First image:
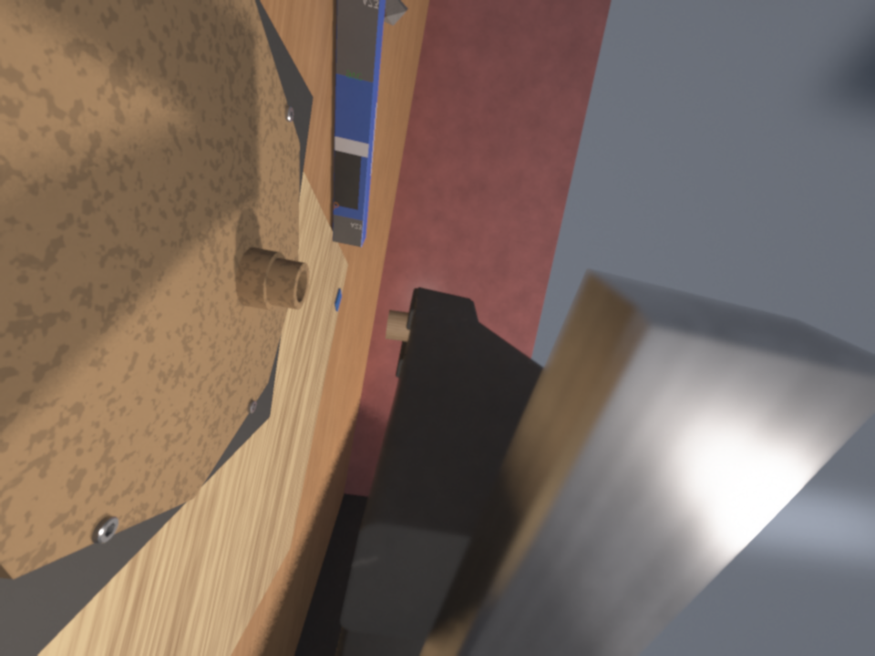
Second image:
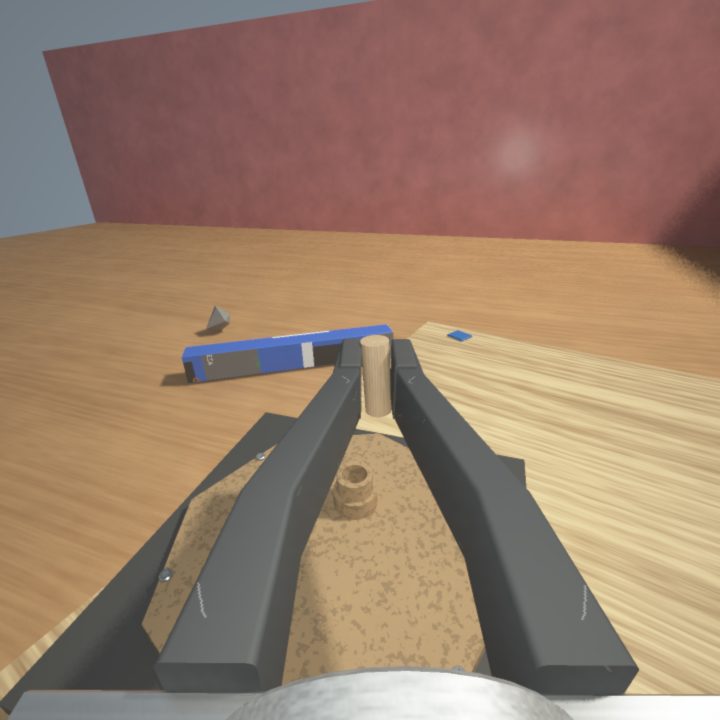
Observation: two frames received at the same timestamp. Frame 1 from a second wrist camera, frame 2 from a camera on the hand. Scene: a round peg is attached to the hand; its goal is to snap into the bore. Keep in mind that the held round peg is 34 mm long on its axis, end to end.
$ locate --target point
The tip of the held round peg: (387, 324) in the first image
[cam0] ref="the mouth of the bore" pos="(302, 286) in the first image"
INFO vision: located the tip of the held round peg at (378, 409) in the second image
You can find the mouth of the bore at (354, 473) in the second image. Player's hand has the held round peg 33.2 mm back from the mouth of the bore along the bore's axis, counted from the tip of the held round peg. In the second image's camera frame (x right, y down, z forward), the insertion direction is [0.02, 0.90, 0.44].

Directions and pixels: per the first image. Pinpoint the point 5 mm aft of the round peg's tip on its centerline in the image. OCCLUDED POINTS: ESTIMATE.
(399, 325)
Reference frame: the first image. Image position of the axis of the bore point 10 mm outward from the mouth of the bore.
(329, 291)
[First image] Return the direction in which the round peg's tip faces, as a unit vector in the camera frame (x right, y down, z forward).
[-0.99, -0.13, -0.11]
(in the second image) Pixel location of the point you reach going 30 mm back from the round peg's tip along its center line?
(375, 350)
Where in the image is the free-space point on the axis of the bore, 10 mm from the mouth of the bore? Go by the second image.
(353, 457)
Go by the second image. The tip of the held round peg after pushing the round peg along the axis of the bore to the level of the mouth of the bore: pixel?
(378, 465)
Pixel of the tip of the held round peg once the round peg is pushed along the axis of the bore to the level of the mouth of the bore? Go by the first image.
(305, 309)
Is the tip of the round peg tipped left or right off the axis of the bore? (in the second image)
right
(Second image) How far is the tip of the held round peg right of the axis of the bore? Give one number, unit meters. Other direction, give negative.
0.012
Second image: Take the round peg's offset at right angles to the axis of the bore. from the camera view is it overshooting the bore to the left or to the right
to the right
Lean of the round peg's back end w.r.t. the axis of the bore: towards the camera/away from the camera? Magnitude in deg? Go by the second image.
away, 1 deg
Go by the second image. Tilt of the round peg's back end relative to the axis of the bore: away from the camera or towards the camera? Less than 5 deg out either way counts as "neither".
neither
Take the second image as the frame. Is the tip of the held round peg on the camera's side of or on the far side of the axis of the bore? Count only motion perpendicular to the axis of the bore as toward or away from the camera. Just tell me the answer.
far side
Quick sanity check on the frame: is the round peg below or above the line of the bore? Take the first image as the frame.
Below
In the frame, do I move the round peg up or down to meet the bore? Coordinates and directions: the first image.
up
